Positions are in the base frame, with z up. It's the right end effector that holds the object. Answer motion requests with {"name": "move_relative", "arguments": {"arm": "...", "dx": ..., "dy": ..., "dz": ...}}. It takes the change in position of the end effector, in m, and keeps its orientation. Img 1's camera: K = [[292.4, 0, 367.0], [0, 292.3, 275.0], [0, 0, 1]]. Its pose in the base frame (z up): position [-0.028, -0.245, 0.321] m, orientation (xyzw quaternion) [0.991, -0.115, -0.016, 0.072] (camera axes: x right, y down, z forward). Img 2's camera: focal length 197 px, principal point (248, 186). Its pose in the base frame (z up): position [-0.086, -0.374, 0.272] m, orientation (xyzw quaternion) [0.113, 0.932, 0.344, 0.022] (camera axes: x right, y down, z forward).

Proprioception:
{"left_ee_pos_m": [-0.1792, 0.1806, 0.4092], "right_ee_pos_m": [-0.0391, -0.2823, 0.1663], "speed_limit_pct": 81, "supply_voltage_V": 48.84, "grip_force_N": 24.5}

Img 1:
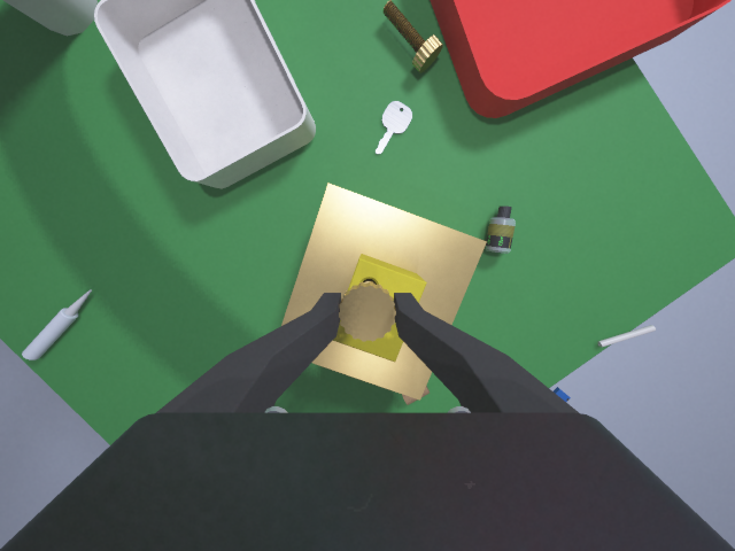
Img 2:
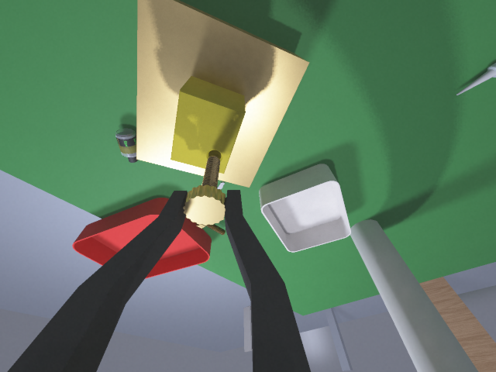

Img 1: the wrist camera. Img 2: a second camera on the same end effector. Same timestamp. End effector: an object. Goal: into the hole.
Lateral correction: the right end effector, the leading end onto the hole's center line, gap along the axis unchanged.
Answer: {"name": "move_relative", "arguments": {"arm": "right", "dx": 0.0000, "dy": 0.0000, "dz": 0.0000}}

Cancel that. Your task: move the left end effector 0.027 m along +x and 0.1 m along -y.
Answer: {"name": "move_relative", "arguments": {"arm": "left", "dx": 0.0270, "dy": -0.1000, "dz": 0.0000}}
